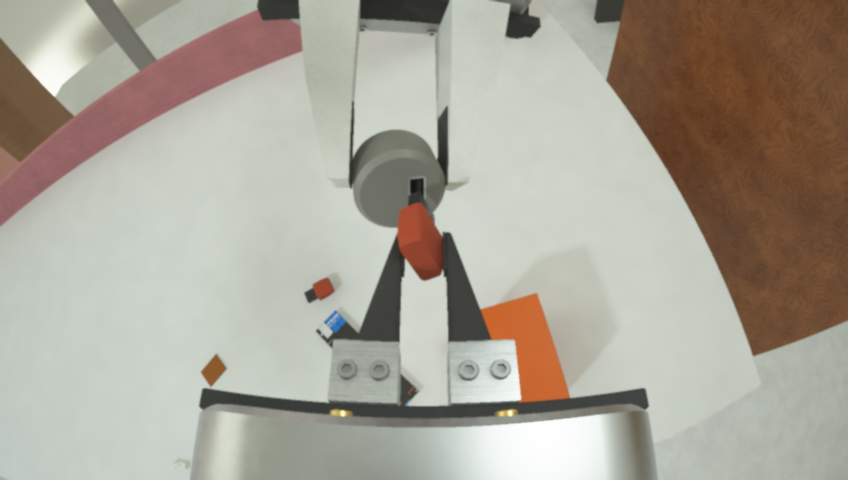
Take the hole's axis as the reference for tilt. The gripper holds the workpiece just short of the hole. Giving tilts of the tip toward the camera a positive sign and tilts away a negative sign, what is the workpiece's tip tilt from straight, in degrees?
-5°
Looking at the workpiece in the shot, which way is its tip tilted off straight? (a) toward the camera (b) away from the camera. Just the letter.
b
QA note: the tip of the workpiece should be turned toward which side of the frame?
Left
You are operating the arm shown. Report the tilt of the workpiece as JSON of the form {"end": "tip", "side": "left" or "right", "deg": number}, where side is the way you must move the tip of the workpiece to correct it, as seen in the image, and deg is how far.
{"end": "tip", "side": "left", "deg": 11}
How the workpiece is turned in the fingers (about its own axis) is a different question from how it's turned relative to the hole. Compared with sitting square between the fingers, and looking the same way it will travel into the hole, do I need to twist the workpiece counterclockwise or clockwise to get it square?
clockwise
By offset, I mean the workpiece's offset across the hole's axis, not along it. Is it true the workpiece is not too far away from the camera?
No
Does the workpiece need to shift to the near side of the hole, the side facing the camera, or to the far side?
near
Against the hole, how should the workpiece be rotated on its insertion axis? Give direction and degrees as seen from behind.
Clockwise 27°
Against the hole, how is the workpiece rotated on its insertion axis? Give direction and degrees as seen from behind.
Anticlockwise 27°
